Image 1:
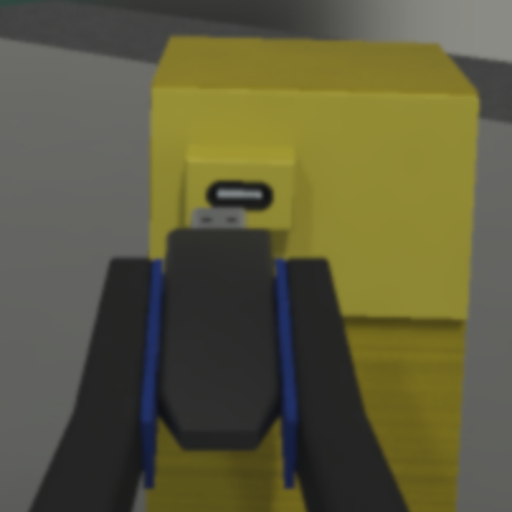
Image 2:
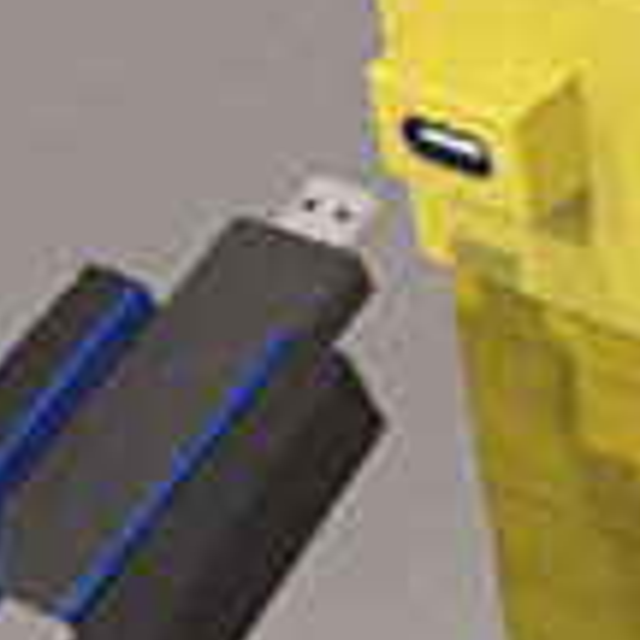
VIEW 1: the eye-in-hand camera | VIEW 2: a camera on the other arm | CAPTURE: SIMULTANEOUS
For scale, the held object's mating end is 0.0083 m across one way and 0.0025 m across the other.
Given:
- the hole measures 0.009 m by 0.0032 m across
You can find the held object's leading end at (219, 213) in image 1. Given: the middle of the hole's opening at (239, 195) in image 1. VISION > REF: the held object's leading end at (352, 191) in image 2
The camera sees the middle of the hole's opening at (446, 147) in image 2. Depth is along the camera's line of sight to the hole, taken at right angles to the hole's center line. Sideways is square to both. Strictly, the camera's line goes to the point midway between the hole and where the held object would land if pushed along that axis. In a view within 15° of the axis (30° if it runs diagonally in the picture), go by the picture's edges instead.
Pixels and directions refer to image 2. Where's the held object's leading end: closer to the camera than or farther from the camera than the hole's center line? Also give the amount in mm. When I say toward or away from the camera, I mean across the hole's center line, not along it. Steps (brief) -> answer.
Image 2: tip at (352, 191), hole at (446, 147)
Image 1: tip at (219, 213), hole at (239, 195)
Let g be the gap along the axis, d the offset away from image 2's camera, and s the offset downward in image 2
s ≈ -1.9 mm
In image 2 it looks 8.8 mm out along the axis: 0.8 g + 0.59 d = 8.8
In image 1 it looks -2.9 mm across the axis (right is positive): -0.72 d + 0.7 s = -2.9
Solving: g = 9.4 mm, d = 2.2 mm
Final answer: 2.2 mm farther
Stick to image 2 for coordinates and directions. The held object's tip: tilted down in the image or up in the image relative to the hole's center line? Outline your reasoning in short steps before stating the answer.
Tip at (352, 191)
30 mm back along its center line: (149, 452)
If it were straight, that would be at (109, 374)
The difference has a component of 86.5 px down in the image
At about 12.19 px/mm, that's 86.5 / 12.19 = 7.1 mm
Its rear end leans asin(7.1 / 30) = 14° that way, so its tip points up in the image
Final answer: up
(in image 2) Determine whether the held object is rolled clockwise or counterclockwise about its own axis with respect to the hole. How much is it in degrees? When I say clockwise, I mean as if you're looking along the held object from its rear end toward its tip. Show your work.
Across its tip, its midline runs from (316, 180) to (389, 203)
Matched to the hole, that would run from (316, 179) to (389, 203)
So it's rolled about 1° counterclockwise
Final answer: 1° counterclockwise
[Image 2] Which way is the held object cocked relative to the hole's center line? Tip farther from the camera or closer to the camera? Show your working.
If it were straight, the held object would be seen about 55° from end-on
It's seen about 66° from end-on
Its rear end leans 66 - 55 = 11° farther from the camera, so its tip points closer to the camera
Final answer: closer
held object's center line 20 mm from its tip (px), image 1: (219, 298)
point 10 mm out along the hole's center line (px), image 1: (238, 215)
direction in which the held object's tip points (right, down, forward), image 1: [0.00, -0.44, 0.90]
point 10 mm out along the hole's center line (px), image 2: (372, 204)
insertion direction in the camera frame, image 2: [0.59, -0.51, 0.62]
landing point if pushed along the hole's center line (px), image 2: (421, 139)
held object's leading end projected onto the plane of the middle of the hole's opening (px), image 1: (220, 195)
